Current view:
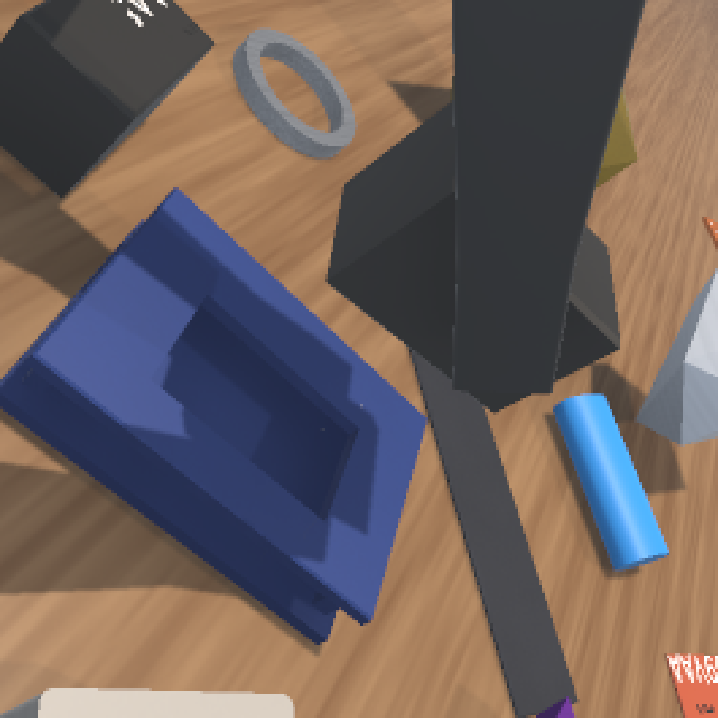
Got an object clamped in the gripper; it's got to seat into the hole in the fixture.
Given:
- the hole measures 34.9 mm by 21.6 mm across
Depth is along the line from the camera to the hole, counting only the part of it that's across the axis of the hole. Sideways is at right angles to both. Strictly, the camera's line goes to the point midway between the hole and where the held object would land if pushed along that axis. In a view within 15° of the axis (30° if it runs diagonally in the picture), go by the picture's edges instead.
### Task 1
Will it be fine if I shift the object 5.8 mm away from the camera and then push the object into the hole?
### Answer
Not yet. That move goes the wrong way. Roll the object 11.5° clockwise, as seen from its back end. Move the object 5.8 mm towards the camera. Then slide it straight in.
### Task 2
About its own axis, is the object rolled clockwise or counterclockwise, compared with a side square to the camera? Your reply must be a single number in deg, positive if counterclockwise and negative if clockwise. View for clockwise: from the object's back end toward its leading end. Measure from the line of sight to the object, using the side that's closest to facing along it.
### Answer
33.5
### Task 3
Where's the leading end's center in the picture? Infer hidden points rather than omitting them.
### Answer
(416, 302)
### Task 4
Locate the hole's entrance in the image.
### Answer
(265, 406)
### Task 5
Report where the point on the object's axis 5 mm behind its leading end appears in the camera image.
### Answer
(442, 286)
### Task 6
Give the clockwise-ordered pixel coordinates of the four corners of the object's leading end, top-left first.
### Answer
(343, 192), (487, 317), (487, 409), (326, 283)
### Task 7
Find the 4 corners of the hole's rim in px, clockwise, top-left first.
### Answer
(207, 294), (359, 428), (325, 522), (150, 379)
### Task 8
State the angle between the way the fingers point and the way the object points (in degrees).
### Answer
47.6°
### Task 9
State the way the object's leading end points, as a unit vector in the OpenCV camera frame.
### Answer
[-0.74, 0.44, 0.51]
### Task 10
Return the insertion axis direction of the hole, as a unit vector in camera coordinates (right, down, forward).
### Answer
[-0.71, 0.46, 0.53]
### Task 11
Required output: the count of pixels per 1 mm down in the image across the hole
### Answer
6.3
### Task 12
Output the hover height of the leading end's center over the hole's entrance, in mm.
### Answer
30.4 mm
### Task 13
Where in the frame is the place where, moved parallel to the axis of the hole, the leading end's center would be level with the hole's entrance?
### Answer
(285, 392)
